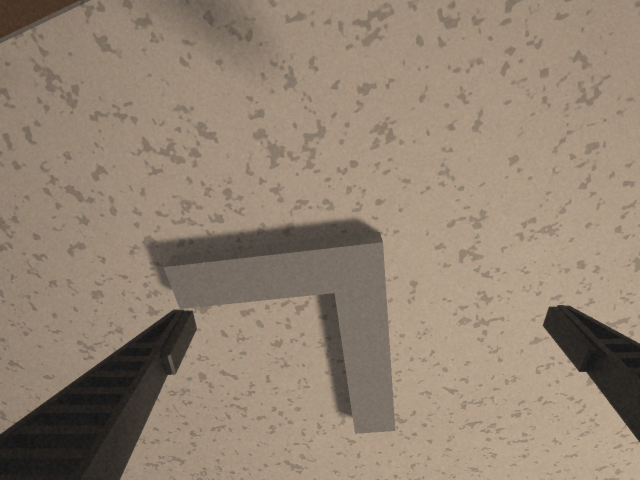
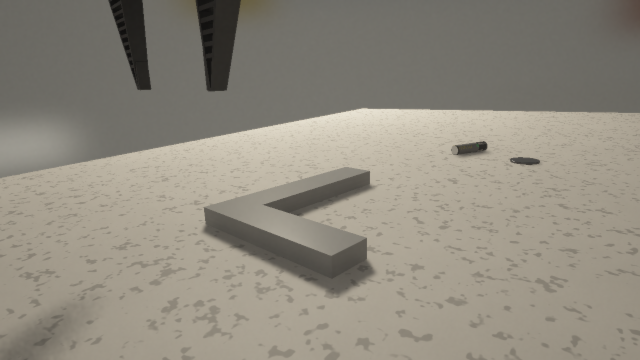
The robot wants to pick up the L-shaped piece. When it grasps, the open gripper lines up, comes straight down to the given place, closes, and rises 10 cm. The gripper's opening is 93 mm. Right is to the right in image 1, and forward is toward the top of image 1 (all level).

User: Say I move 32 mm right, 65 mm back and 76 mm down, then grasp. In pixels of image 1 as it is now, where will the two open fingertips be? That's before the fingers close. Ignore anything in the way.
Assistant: (318, 322) and (493, 320)

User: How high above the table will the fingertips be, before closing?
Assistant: 5 mm

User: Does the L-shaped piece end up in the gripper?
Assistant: Yes.

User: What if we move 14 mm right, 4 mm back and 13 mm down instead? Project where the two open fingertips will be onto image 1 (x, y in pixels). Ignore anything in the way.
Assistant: (256, 303) and (564, 300)

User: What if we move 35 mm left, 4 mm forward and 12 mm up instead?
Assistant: (30, 336) and (426, 332)

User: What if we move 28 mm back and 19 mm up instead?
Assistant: (188, 453) and (554, 453)

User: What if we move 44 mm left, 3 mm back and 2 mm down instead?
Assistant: (43, 320) and (375, 316)

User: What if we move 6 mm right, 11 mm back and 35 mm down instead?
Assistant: (248, 281) and (501, 278)

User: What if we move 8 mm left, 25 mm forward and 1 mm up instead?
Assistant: (142, 236) and (541, 229)

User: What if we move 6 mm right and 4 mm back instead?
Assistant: (218, 329) and (562, 326)

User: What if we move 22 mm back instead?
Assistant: (207, 377) and (523, 375)
